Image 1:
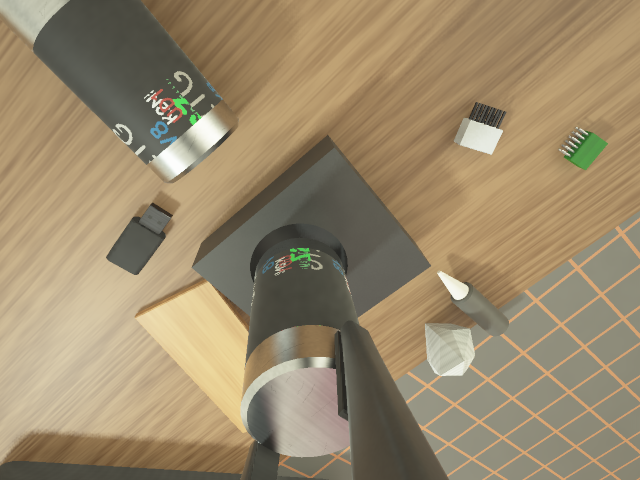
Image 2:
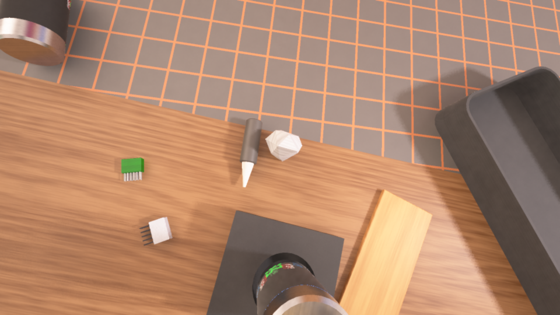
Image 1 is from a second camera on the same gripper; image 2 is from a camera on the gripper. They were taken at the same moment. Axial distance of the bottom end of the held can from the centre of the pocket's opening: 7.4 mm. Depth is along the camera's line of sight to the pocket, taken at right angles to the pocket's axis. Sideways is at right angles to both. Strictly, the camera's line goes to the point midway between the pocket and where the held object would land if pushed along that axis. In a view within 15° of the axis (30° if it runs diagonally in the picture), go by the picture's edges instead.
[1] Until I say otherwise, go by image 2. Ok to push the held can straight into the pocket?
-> Yes. It's lined up and straight, so push it straight in.
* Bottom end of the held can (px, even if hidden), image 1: [299, 275]
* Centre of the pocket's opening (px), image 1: [299, 268]
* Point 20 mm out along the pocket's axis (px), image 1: [301, 290]
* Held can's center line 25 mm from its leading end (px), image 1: [302, 306]
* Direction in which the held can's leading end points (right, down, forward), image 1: [-0.09, -0.45, 0.89]
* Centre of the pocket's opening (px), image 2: [284, 286]
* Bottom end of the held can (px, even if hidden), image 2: [286, 290]
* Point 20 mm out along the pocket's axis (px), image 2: [288, 295]
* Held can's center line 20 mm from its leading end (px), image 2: [290, 300]
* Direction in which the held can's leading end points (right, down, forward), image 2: [-0.10, 0.21, 0.97]
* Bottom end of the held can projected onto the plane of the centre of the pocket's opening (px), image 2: [284, 287]
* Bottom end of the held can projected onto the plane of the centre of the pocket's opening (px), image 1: [299, 267]
